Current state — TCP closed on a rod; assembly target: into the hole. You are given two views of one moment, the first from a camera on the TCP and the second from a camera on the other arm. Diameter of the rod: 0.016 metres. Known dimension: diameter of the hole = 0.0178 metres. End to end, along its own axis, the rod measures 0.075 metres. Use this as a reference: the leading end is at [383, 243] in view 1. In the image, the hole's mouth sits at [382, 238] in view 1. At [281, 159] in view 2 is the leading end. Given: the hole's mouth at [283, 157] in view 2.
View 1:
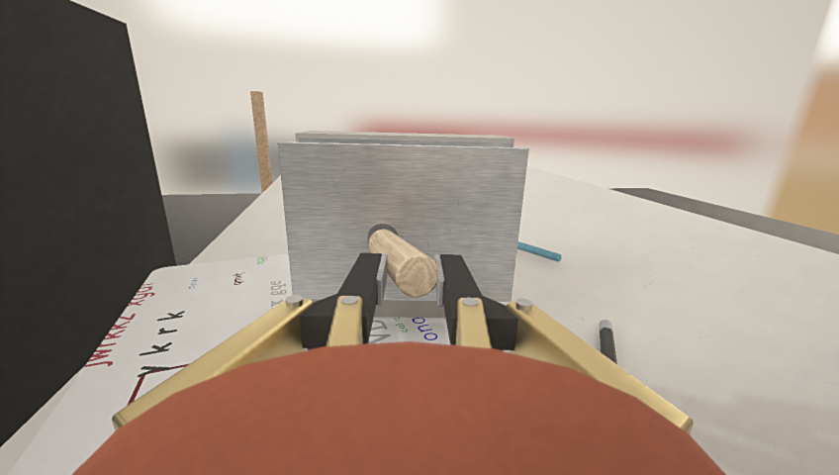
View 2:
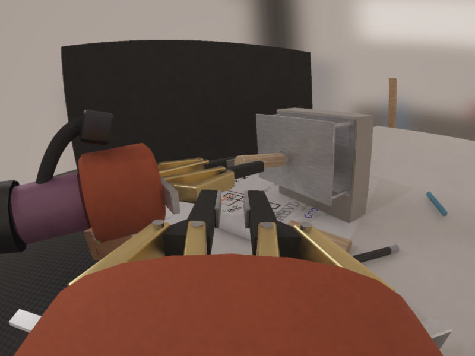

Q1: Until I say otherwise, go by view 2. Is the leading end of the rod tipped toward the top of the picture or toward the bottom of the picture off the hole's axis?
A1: down
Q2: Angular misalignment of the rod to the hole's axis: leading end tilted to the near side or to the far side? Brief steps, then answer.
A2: If it were straight, the rod would be seen about 51° from end-on
It's seen about 35° from end-on
Its rear end leans 51 - 35 = 16° to the near side, so its leading end points to the far side
Answer: far side
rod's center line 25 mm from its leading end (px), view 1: [391, 251]
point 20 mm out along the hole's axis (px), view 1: [379, 251]
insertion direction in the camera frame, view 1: [-0.02, -0.32, 0.95]
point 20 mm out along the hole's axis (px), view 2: [270, 161]
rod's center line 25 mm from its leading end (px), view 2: [268, 160]
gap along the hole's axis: 4.2 mm
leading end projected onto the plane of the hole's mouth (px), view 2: [283, 159]
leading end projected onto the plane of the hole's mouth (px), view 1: [383, 240]
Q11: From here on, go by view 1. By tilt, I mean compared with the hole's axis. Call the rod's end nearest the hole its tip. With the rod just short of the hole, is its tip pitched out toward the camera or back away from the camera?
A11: Back away from the camera
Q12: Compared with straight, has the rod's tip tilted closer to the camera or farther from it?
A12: Farther from the camera.
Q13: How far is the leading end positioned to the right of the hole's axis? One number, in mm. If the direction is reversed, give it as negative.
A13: 0.7
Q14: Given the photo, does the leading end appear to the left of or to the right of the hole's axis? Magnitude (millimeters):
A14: 0.7 mm right
